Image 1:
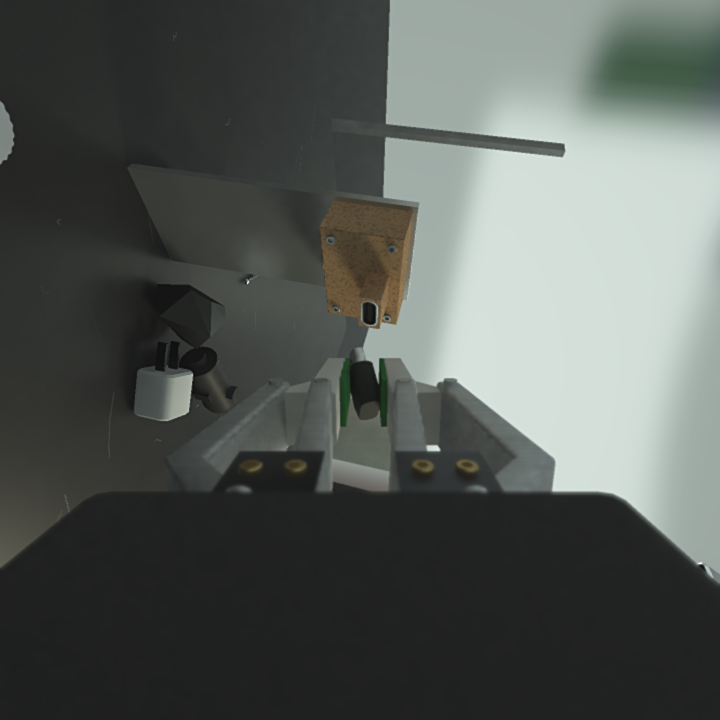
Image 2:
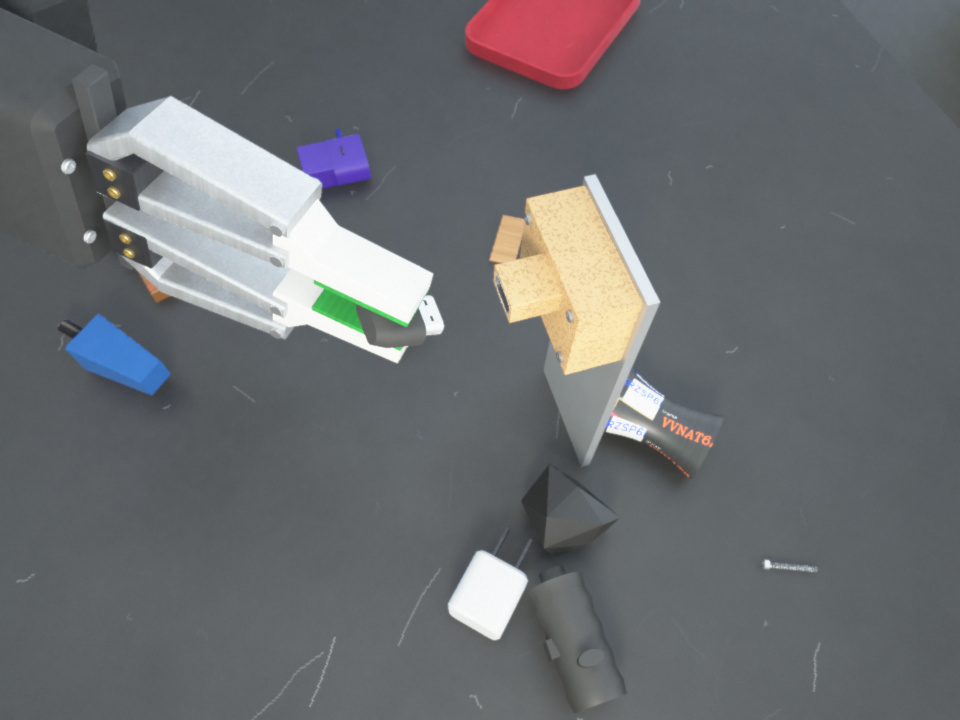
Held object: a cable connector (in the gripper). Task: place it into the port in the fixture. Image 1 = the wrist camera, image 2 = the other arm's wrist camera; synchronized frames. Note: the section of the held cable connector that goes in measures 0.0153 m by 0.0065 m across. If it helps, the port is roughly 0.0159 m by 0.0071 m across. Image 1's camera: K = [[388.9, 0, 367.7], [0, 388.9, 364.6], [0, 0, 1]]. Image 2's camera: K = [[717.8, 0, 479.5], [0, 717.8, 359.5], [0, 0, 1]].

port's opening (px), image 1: (369, 313)
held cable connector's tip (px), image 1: (356, 356)
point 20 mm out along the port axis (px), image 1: (359, 343)
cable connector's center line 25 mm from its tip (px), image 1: (368, 404)
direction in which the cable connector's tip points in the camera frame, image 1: [-0.22, -0.84, 0.49]
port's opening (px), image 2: (502, 293)
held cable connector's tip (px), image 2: (434, 314)
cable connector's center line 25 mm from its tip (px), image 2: (373, 319)
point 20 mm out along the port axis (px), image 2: (450, 306)
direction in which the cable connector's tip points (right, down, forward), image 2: [0.81, -0.11, 0.58]
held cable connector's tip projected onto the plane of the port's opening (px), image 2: (503, 297)
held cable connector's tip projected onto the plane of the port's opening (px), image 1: (369, 316)
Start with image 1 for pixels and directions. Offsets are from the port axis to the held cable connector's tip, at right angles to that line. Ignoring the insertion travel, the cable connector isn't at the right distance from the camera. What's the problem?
It's too far from the camera.
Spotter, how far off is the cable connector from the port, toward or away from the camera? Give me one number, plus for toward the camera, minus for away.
-1.7 mm
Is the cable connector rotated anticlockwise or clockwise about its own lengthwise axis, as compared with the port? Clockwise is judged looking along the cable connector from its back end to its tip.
clockwise
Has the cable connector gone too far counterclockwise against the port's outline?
No
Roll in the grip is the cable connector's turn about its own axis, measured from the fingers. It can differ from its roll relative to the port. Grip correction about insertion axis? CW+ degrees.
-6°
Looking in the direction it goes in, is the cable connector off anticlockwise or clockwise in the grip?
clockwise
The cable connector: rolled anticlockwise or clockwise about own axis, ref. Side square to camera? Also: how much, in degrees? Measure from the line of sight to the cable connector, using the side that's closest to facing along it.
clockwise, 12°
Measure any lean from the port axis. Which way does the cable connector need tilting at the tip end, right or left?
Right
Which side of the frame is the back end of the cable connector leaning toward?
Right
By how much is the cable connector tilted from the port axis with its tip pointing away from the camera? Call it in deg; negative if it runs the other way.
-1
